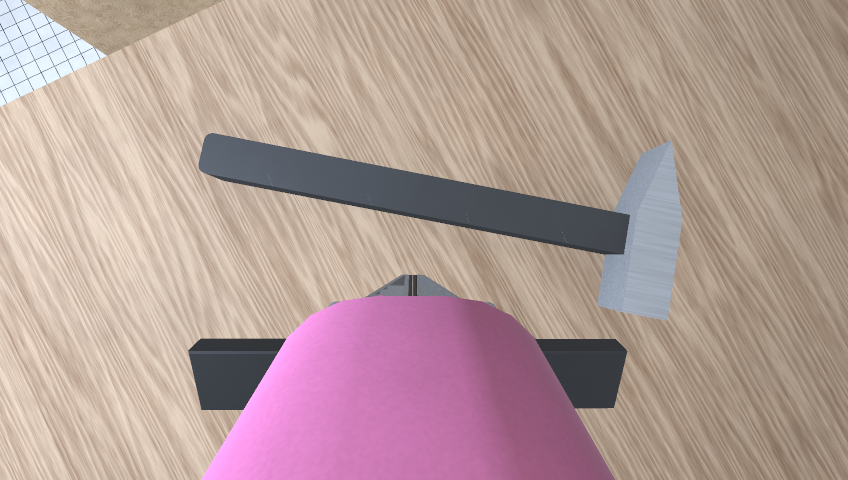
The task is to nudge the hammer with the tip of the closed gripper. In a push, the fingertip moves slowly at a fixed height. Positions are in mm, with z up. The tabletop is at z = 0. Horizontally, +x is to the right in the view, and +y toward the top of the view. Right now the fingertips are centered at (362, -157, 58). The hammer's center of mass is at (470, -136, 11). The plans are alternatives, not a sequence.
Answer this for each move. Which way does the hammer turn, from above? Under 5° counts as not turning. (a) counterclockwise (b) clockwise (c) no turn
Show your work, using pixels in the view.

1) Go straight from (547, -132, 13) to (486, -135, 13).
Center of mass: (609, 238)
Path: (747, 230) to (639, 235)
Looking along the push, its line passes 1 mm right of the center of mass.
That leaves almost no lever to turn it.
Answer: c

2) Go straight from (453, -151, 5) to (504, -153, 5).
Center of mass: (609, 238)
Path: (574, 264) to (664, 268)
Looking along the push, its line passes 15 mm right of the center of mass.
Pushing on the right turns it counterclockwise.
Answer: a

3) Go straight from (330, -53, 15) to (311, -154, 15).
Center of mass: (609, 238)
Path: (354, 83) to (314, 271)
Looking along the push, its line passes 152 mm right of the center of mass.
Pushing on the right turns it counterclockwise.
Answer: a

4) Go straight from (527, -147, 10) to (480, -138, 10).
Center of mass: (609, 238)
Path: (710, 258) to (626, 242)
The line of the push goes through the center of mass.
That leaves almost no lever to turn it.
Answer: c

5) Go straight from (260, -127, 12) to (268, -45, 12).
Center of mass: (609, 238)
Path: (219, 220) to (239, 68)
Looking along the push, its line passes 210 mm left of the center of mass.
Pushing on the left turns it clockwise.
Answer: b

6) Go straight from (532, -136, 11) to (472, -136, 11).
Center of mass: (609, 238)
Path: (719, 237) to (613, 238)
The line of the push goes through the center of mass.
That leaves almost no lever to turn it.
Answer: c
